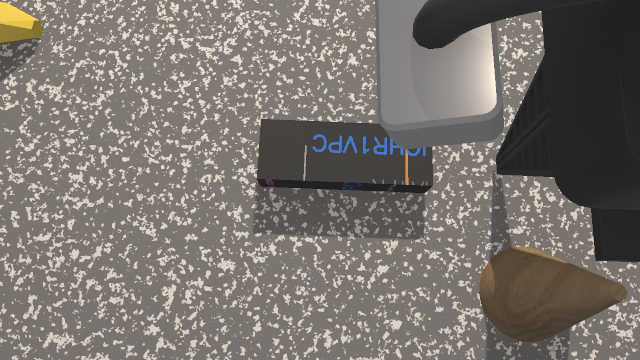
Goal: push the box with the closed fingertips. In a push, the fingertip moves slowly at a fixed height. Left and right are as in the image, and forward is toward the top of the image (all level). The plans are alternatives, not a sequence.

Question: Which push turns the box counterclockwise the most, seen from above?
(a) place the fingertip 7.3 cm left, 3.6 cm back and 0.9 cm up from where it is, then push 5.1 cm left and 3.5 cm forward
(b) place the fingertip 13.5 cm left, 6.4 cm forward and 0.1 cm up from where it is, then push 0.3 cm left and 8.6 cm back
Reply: (b)

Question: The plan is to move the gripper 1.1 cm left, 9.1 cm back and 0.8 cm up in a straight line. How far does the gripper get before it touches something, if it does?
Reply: About 5.2 cm

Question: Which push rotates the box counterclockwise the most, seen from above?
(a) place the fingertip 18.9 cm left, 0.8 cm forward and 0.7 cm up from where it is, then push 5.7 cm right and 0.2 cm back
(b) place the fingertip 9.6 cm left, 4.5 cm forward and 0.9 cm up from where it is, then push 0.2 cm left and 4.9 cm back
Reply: (b)
